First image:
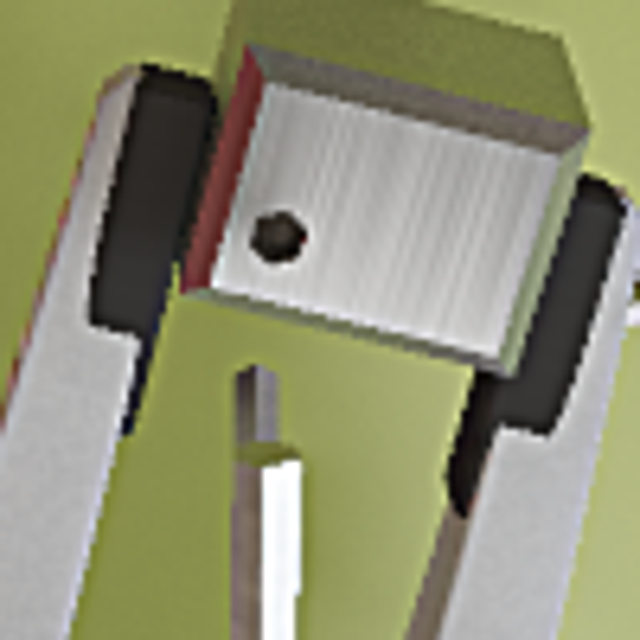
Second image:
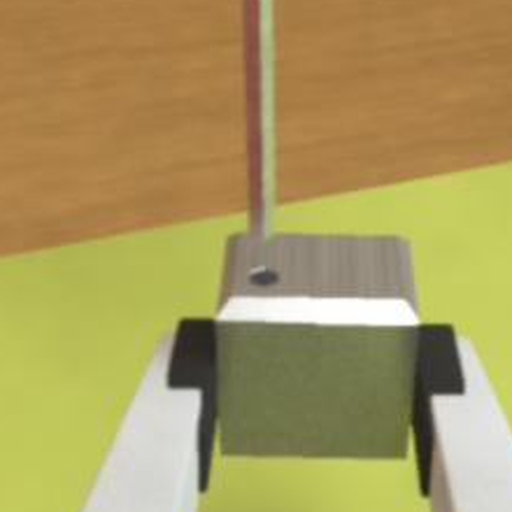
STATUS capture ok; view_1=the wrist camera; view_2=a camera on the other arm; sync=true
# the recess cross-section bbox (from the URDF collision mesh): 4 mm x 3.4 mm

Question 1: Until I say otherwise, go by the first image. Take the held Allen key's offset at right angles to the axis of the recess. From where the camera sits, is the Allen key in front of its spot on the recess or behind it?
behind
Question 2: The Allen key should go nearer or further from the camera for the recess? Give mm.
Nearer, 6.3 mm.
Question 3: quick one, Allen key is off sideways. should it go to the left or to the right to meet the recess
to the right
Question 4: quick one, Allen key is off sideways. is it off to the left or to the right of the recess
to the left
